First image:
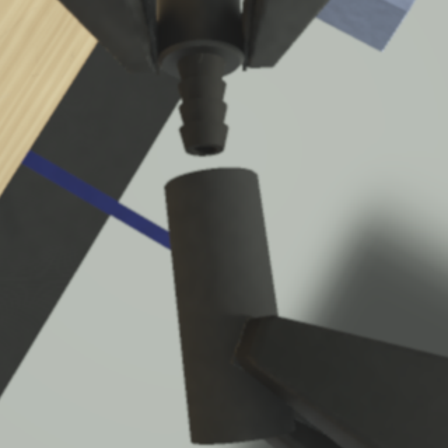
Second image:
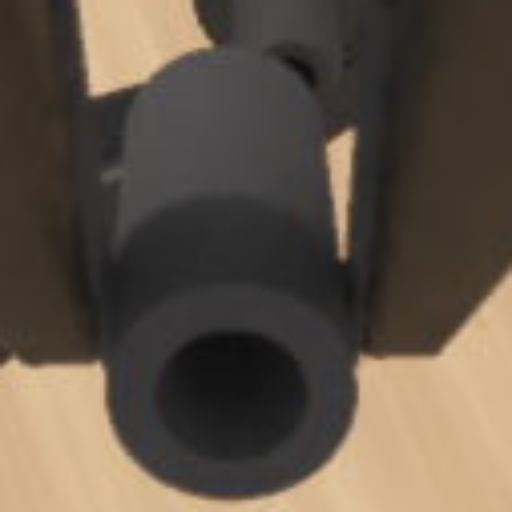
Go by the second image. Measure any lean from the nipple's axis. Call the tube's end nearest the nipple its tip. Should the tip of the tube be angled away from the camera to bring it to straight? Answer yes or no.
no
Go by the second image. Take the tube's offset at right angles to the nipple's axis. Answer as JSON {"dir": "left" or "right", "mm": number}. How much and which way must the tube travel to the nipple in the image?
{"dir": "right", "mm": 4}
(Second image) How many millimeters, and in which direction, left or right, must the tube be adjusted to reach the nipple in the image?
4 mm, right
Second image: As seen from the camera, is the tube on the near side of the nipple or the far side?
far
